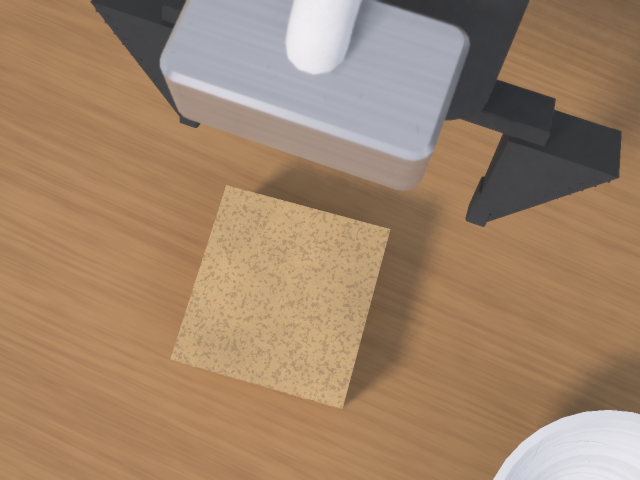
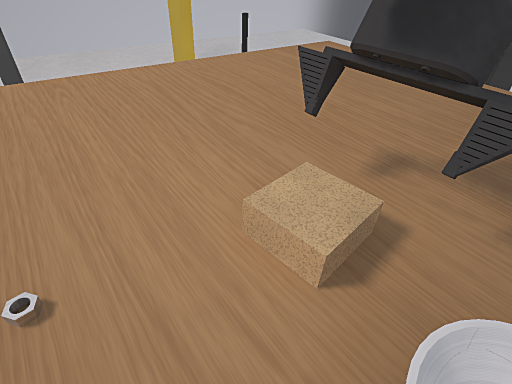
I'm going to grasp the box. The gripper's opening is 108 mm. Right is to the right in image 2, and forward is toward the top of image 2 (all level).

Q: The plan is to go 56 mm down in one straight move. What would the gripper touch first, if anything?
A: Nothing
